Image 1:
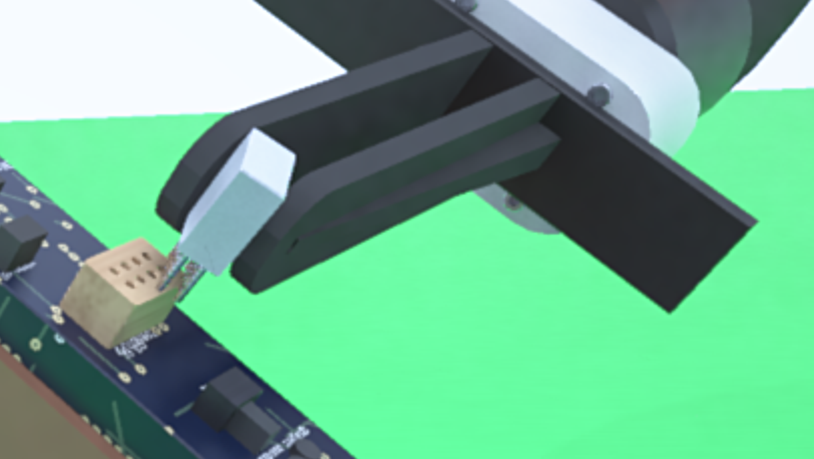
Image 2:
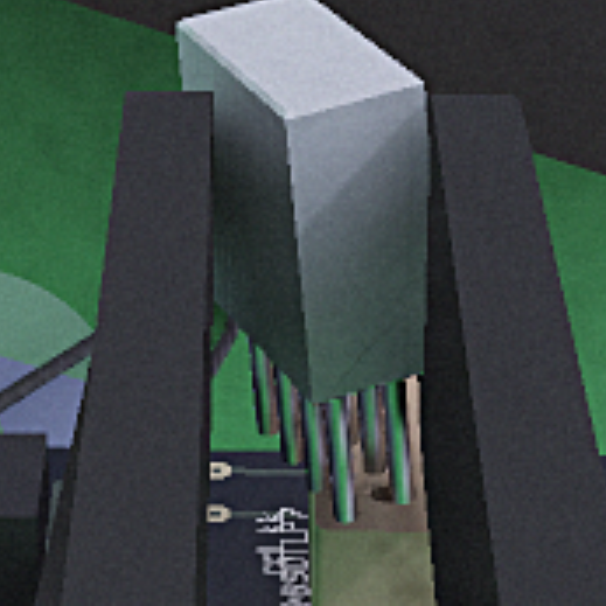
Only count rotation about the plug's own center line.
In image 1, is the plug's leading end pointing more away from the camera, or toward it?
Away

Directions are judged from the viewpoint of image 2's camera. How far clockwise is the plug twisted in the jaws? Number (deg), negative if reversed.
-24
